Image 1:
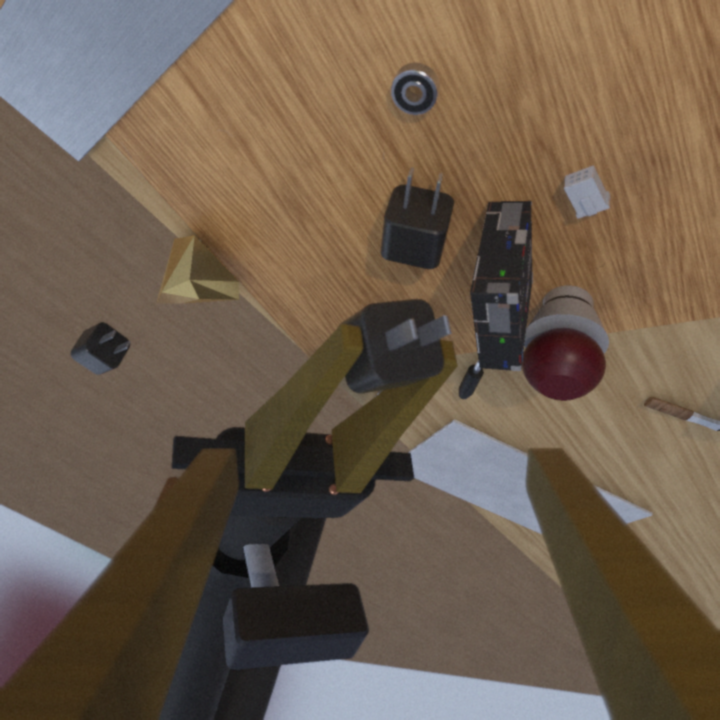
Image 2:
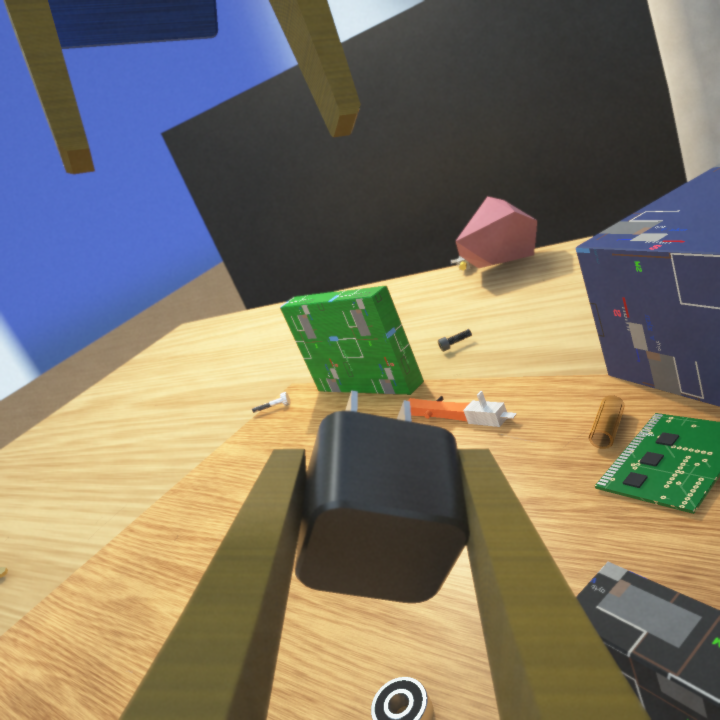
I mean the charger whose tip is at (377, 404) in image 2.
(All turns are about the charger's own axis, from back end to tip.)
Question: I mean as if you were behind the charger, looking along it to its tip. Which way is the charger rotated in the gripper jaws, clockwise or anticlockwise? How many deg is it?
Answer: 14.8° clockwise

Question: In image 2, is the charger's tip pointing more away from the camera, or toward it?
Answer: away

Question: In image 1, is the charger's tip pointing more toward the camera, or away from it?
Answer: toward

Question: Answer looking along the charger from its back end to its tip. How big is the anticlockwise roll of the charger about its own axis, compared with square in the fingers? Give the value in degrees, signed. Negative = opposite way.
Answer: -14.8
